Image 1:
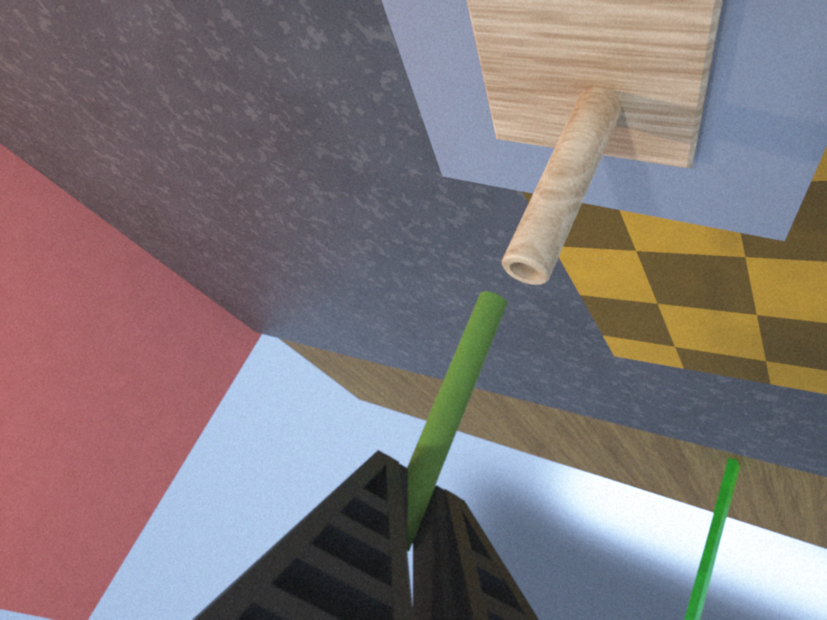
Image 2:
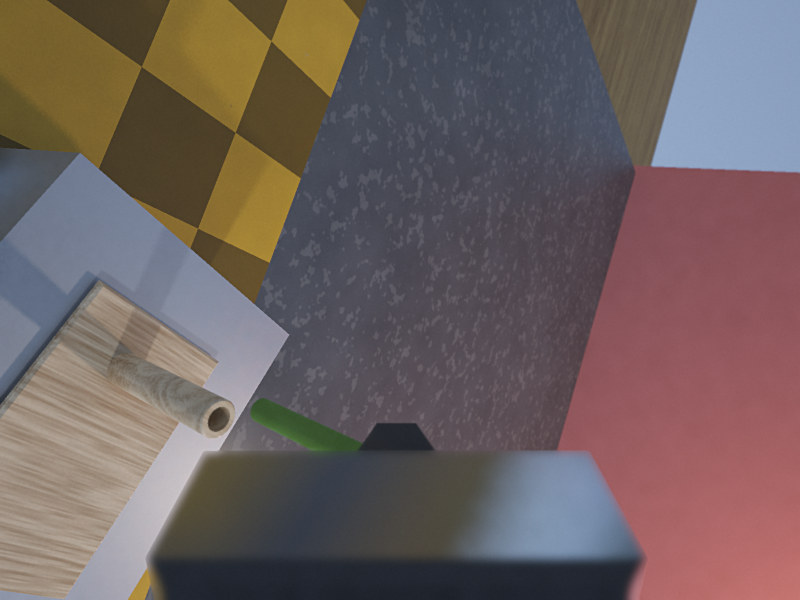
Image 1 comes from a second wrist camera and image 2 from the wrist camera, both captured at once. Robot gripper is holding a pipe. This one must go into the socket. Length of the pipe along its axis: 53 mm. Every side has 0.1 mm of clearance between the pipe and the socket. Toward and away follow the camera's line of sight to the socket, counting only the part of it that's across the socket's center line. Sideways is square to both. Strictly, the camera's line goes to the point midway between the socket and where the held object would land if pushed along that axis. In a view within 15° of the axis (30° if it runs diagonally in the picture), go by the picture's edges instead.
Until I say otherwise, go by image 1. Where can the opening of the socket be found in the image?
[524, 271]

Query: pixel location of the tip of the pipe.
[493, 299]

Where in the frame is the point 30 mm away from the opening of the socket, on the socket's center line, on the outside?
[465, 403]

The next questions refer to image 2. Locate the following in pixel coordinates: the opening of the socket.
[219, 419]

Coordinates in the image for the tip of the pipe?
[260, 409]

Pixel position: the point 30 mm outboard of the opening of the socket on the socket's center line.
[302, 463]

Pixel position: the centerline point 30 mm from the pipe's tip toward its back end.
[343, 450]

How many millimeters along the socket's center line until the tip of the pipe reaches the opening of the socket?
4.7 mm

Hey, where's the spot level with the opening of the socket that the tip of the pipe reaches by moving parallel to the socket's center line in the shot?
[249, 404]

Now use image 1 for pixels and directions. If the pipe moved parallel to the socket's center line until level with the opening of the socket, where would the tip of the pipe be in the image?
[501, 281]

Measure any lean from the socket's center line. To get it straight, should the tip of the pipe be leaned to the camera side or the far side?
Lean it 2° to the camera side.

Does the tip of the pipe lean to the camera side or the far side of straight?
It leans to the far side, by 2°.

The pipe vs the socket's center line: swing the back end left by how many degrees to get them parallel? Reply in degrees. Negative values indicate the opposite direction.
2

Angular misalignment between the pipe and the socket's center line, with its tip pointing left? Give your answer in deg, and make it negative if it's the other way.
2

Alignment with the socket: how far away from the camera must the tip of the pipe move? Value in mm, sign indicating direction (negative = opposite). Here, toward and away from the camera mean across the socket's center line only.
-8.5

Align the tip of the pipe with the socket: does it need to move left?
no

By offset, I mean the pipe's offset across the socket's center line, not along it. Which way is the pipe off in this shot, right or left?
It's off to the left.

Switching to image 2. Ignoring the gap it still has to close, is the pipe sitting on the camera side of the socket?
No

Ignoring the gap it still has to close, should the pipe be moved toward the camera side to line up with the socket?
Yes

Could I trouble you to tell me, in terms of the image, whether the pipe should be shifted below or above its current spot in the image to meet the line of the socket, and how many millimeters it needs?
Below, 6.5 mm
